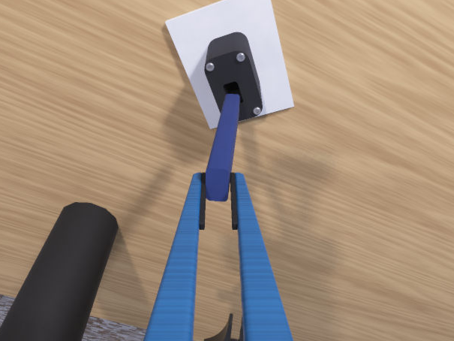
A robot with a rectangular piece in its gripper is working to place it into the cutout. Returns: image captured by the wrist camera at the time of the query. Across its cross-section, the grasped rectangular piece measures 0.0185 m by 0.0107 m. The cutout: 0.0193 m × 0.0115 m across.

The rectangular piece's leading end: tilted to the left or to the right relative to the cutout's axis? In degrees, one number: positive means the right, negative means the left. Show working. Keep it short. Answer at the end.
Leading end at [232, 106]
50 mm back along its center line: [226, 135]
If it were straight, that would be at [231, 146]
The difference has a component of 5.0 px to the left
At about 1.62 px/mm, that's 5.0 / 1.62 = 3.1 mm
Its tail end leans asin(3.1 / 50) = 4° that way, so its leading end points to the right
So: 4
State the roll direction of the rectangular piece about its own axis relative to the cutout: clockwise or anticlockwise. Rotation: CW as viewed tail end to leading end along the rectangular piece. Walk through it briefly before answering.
Across its leading end, its midline runs from [224, 105] to [239, 106]
Matched to the cutout, that would run from [225, 108] to [239, 104]
So it's rolled about 19° clockwise
So: clockwise
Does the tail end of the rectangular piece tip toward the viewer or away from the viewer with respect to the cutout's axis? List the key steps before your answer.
If it were straight, the rectangular piece would be seen about 29° from end-on
It's seen about 21° from end-on
Its tail end leans 29 - 21 = 8° toward the viewer, so its leading end points away from the viewer
So: toward
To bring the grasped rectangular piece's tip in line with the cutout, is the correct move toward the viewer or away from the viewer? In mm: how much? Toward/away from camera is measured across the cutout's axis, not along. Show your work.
Leading end at [232, 106], cutout at [233, 93]
Gap along the axis ≈ 18.6 mm
Pushed straight in, it lands at [232, 94]
Its miss has a component of 0.3 px away from the viewer
Scale that way ≈ 1.17 px/mm
Offset = 0.3 / 1.17 = 0.3 mm
So: 0.3 mm toward
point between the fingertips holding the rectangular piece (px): [218, 175]
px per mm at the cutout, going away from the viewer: 1.2
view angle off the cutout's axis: 27°
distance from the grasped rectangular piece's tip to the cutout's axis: 0.8 mm
